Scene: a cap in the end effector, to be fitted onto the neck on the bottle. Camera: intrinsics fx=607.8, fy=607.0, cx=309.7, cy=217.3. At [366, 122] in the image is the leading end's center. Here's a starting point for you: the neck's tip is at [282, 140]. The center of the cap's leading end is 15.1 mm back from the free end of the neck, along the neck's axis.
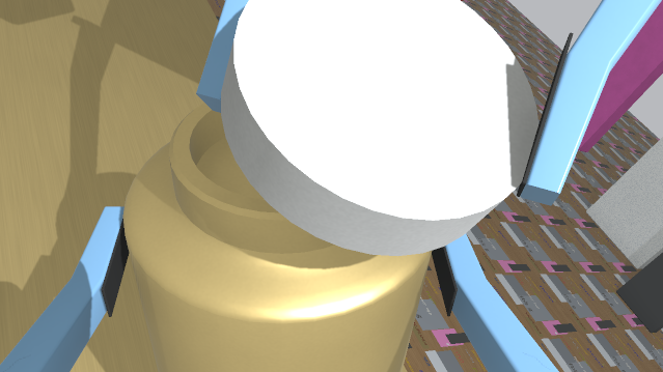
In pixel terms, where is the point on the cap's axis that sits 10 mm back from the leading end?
[386, 90]
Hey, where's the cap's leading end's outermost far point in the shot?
[377, 22]
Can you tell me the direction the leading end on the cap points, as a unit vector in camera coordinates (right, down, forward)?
[-0.28, 0.46, 0.84]
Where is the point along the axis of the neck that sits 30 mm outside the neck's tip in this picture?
[283, 14]
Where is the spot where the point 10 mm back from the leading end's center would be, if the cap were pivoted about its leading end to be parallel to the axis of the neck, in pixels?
[371, 77]
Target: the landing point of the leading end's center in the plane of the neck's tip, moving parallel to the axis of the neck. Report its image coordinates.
[359, 182]
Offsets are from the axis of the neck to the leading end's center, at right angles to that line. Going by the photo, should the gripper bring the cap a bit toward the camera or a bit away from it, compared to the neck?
A bit away from the camera, 13.5 mm.
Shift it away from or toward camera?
Away
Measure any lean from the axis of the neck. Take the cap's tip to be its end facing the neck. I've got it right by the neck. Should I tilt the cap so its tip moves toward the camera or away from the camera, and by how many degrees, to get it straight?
Tip toward the camera, 18°
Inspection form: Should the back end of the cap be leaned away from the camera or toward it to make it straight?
The back end should be leaned 18° away from the camera.
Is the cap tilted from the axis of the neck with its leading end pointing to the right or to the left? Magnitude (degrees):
15 degrees left
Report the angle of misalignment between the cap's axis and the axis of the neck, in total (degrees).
23
